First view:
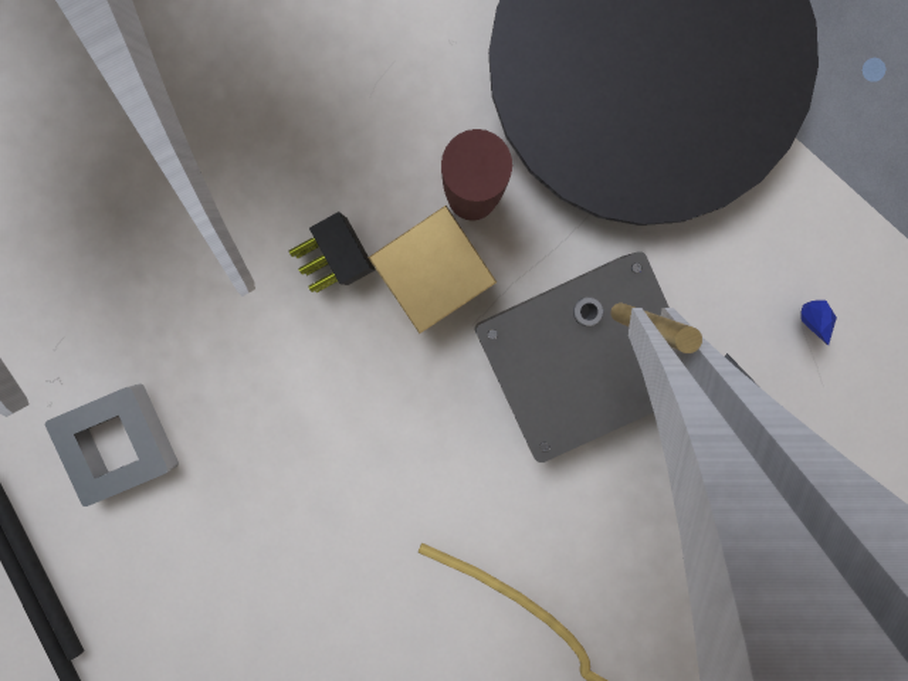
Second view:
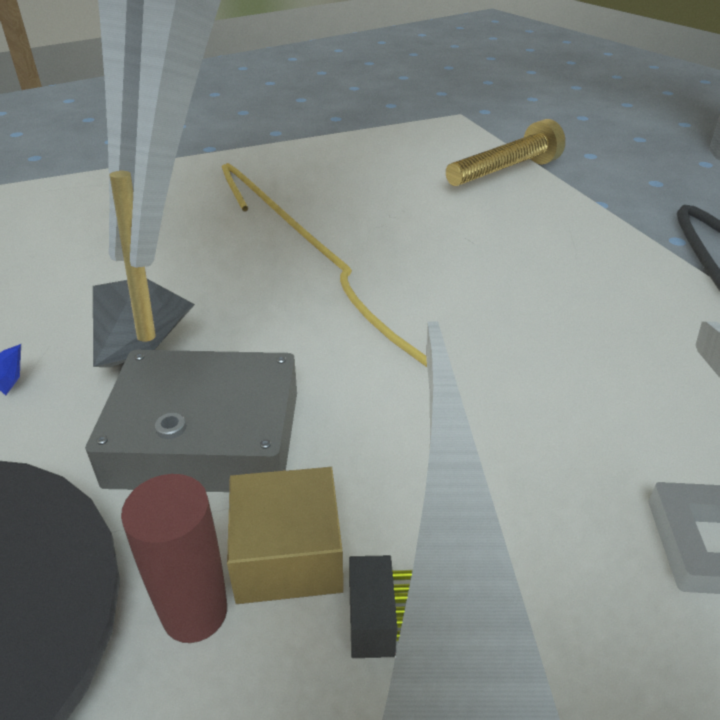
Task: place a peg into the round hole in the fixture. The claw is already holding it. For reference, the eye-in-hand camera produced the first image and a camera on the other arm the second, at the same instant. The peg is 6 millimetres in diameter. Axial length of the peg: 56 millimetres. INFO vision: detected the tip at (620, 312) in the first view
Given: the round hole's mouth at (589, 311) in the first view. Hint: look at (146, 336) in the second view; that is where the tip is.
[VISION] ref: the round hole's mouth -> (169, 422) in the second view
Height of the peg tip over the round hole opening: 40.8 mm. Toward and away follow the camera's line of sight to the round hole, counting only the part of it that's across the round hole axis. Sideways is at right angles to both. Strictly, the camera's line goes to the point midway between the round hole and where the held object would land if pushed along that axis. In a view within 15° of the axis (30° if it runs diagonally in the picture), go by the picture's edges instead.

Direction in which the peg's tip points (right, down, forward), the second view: [-0.04, 0.83, 0.56]
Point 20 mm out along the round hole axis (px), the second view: (159, 382)
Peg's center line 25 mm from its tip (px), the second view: (135, 270)
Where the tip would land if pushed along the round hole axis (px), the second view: (167, 422)
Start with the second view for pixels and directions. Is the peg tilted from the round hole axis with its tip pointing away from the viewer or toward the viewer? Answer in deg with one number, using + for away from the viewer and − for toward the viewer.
-3.6
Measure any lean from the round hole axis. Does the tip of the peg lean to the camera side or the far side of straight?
It leans to the camera side, by 3.6°.
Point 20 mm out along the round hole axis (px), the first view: (601, 312)
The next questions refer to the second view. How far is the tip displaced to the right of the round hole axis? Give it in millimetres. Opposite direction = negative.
-1
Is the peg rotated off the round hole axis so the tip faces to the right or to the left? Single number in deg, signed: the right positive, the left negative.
-3.9
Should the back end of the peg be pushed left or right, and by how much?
Left, 3.9°
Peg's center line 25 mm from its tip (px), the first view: (644, 322)
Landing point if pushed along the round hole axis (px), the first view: (591, 310)
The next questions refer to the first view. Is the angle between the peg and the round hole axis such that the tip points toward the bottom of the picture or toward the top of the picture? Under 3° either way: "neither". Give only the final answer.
Up
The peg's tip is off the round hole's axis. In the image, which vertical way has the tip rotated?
Up
